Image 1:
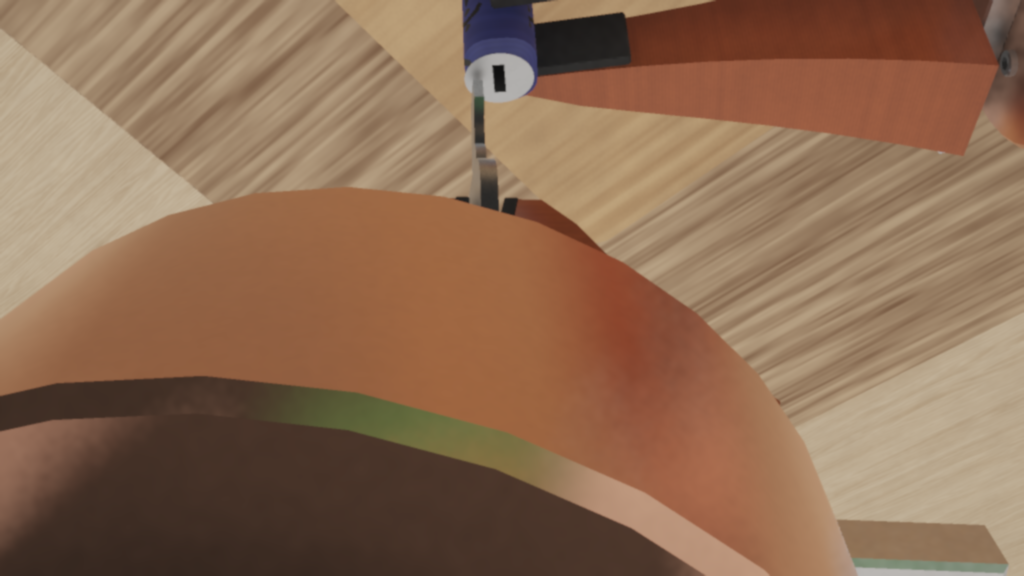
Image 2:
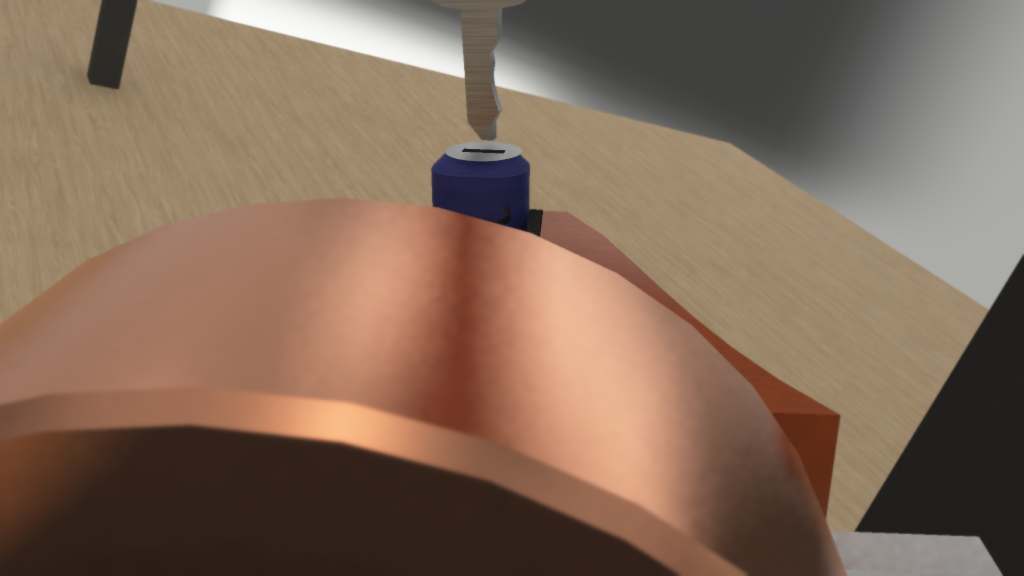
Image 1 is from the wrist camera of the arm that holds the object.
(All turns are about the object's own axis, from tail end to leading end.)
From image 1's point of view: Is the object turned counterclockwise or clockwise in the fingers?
Clockwise

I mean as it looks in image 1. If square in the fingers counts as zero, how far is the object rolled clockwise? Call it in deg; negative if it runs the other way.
10.2

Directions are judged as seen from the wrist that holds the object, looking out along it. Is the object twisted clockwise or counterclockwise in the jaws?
Clockwise

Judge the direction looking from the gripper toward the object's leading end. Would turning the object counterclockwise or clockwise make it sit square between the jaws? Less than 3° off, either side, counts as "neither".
Counterclockwise
